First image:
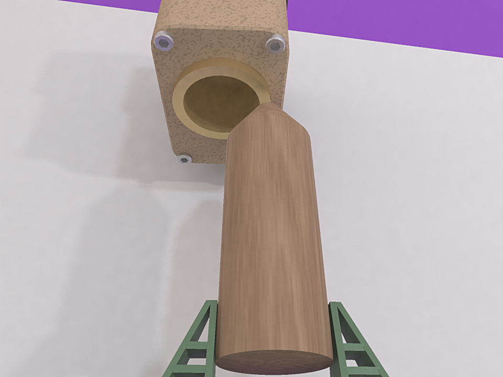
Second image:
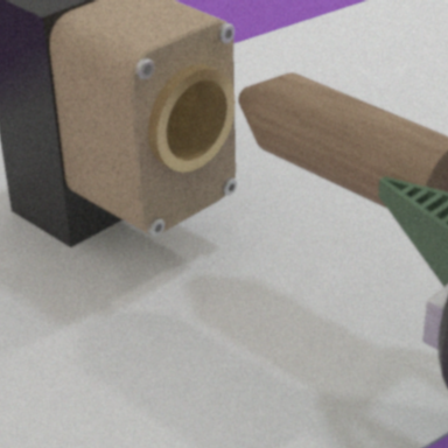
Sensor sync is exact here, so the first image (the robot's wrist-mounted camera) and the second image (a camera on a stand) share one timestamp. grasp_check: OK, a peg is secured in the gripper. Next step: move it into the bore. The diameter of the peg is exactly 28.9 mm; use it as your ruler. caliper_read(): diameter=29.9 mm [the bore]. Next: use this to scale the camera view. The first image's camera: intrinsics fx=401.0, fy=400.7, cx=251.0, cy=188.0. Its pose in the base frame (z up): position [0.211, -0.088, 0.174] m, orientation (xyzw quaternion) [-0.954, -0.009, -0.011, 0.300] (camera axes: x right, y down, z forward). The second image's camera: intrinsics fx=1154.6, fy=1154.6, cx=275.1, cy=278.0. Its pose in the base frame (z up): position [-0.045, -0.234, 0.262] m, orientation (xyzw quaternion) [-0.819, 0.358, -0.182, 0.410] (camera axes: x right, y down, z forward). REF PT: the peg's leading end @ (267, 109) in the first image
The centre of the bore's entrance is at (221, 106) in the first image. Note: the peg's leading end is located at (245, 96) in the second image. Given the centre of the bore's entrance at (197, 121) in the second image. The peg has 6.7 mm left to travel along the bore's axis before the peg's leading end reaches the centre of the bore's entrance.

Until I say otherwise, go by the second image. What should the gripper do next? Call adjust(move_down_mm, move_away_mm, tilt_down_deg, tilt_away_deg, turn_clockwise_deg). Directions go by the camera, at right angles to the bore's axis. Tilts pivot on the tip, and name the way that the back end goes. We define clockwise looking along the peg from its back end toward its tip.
adjust(14.8, -10.5, 0, 0, 0)
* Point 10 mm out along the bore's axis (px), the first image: (220, 125)
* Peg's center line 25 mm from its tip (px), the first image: (268, 162)
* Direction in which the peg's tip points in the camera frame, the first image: [0.01, -0.82, 0.57]
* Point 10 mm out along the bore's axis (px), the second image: (217, 130)
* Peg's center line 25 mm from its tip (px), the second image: (298, 120)
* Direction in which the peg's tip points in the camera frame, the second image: [-0.74, -0.41, 0.54]
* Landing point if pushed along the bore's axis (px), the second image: (231, 90)
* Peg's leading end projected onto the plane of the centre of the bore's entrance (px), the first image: (267, 97)
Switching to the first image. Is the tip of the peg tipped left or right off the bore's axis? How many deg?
0°
